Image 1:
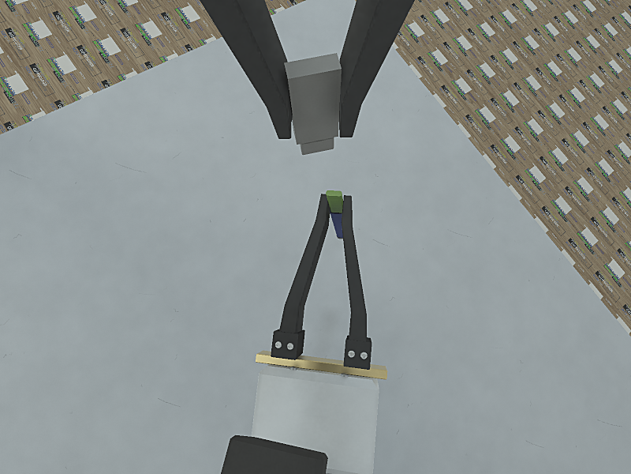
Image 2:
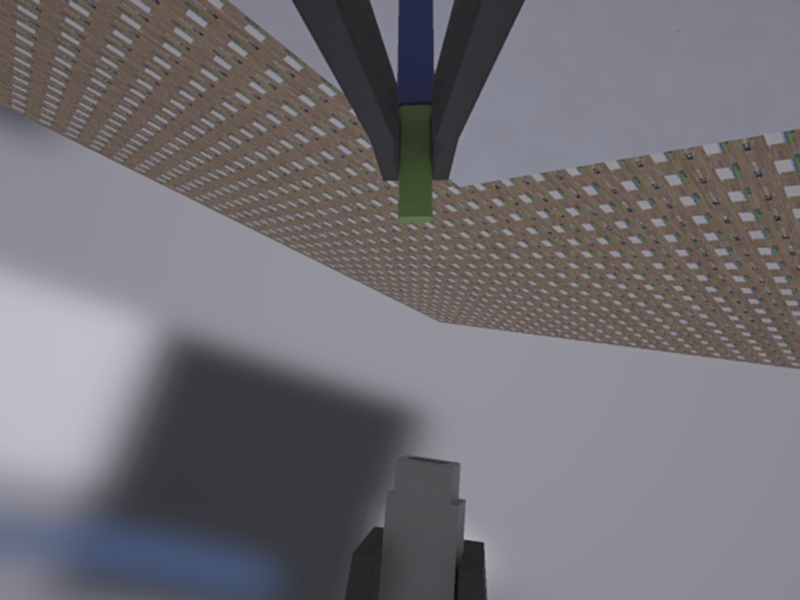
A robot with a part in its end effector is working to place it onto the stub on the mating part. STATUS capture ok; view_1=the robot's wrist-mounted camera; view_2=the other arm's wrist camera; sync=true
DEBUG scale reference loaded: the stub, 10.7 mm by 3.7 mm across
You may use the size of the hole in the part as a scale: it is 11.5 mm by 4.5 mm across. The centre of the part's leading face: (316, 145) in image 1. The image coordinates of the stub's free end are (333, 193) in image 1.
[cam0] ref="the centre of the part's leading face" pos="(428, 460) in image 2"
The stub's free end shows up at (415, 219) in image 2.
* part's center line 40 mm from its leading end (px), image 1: (313, 84)
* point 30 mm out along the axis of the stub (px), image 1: (330, 176)
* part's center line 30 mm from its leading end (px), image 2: (420, 584)
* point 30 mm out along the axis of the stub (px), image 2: (415, 313)
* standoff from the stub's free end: 69.9 mm
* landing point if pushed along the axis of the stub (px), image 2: (427, 219)
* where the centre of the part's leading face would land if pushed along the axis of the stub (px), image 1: (328, 192)
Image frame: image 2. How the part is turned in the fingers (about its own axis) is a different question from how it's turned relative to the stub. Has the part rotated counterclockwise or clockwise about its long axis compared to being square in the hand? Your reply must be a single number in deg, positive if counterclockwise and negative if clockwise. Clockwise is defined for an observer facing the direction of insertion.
12
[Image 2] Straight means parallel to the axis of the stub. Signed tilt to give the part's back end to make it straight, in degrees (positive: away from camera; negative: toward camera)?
-8°
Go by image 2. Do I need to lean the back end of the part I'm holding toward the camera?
Yes.
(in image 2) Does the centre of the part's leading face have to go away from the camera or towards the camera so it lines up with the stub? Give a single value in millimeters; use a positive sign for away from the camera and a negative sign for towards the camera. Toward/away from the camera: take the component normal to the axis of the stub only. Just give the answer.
-0.4
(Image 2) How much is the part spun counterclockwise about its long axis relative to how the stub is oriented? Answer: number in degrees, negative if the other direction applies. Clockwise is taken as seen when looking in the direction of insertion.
17
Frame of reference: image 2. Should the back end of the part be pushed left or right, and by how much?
Right, 4°
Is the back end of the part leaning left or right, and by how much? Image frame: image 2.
Left, 4°
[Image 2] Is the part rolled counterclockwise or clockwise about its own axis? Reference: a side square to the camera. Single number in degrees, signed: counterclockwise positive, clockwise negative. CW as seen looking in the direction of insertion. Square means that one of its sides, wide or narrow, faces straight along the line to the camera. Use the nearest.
18
